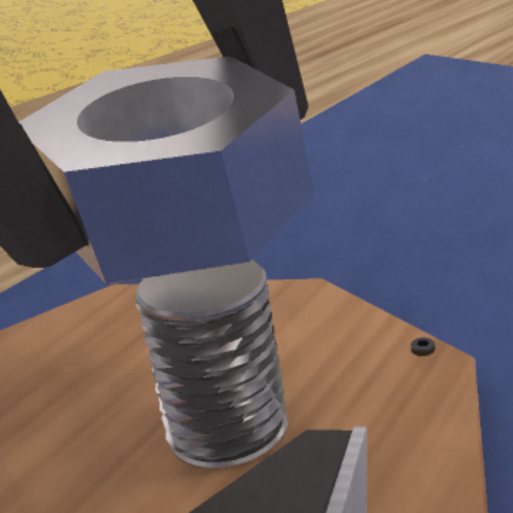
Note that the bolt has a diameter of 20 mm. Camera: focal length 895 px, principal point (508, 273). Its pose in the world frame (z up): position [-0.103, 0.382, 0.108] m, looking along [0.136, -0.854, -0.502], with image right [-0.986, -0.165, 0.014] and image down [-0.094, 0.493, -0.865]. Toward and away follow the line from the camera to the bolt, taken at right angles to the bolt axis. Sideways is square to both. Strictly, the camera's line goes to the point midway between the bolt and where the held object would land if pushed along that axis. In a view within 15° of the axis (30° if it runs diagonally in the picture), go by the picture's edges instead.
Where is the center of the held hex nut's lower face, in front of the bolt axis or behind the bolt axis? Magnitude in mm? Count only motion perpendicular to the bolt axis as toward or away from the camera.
0.2 mm behind

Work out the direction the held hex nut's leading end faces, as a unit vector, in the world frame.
[-0.04, -0.10, -0.99]

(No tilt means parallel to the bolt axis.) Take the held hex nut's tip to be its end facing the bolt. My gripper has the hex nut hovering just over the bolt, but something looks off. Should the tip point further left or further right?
Further left.

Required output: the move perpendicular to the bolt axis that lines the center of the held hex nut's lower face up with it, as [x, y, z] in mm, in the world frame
[-0.2, 0.1, 0.0]

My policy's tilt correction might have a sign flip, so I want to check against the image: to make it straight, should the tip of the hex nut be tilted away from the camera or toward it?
The tip should be tilted toward the camera.

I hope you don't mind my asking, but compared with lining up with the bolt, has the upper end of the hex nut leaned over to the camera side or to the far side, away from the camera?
Camera side

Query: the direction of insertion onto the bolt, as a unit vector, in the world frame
[0.00, 0.00, -1.00]

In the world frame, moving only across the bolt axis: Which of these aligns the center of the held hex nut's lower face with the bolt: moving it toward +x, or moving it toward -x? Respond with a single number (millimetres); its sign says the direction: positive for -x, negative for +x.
0.2
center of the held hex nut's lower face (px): (188, 213)
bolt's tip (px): (201, 280)
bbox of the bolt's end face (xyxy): [138, 252, 261, 312]
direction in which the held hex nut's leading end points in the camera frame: [0.04, 0.81, 0.58]
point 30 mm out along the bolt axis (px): (166, 91)

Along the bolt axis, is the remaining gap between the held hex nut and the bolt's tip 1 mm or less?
no
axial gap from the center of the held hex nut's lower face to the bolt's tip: 11.4 mm
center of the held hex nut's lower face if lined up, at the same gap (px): (189, 213)
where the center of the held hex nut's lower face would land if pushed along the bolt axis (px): (200, 280)
